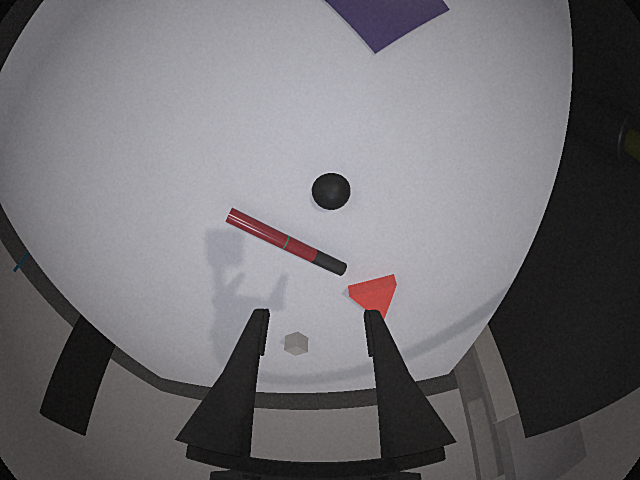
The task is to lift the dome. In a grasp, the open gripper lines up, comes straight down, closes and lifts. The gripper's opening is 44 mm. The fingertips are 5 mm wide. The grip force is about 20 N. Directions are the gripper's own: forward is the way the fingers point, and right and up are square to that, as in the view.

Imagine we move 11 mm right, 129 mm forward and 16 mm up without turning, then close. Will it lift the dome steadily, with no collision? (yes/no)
no
